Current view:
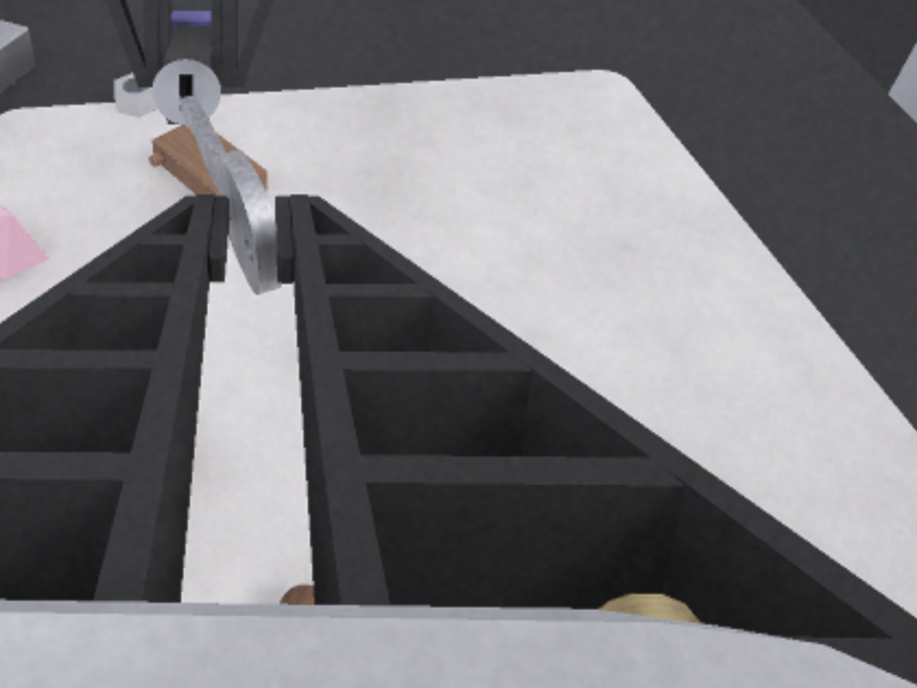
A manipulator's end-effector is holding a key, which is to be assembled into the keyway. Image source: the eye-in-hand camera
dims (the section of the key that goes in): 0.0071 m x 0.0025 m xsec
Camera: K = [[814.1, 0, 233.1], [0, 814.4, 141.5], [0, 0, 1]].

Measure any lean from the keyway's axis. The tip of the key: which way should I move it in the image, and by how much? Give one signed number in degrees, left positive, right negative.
-21°

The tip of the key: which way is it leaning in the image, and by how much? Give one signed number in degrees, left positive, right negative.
21°

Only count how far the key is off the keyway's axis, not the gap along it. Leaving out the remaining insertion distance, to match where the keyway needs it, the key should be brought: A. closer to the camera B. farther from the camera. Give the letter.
A

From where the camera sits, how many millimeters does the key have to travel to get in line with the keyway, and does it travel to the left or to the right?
0.7 mm, to the left

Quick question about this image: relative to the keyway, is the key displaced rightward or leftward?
It's displaced rightward.

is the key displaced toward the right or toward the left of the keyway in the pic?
toward the right

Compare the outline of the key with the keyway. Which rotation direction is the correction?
Clockwise

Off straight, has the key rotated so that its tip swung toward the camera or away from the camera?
Toward the camera

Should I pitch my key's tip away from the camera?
Yes.
